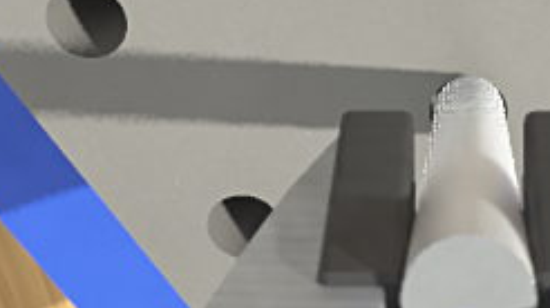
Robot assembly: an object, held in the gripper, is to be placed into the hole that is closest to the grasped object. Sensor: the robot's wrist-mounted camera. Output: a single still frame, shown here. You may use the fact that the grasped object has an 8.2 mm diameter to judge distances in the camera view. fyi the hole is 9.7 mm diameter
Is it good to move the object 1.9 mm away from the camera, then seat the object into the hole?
Not yet. Swing the object's rear end 20° away from the camera, pivoting on its tip. Then make that move, and slide it straight in.
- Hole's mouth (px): (468, 112)
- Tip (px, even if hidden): (469, 108)
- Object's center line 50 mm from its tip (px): (469, 176)
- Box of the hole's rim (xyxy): [429, 77, 507, 146]
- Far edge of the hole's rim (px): (468, 146)
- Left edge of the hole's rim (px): (429, 112)
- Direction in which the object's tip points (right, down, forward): [0.00, -0.19, 0.98]
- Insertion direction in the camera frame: [0.00, -0.52, 0.86]
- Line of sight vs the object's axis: 7°
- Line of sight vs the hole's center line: 27°
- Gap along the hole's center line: 2.6 mm
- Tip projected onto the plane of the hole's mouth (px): (469, 98)
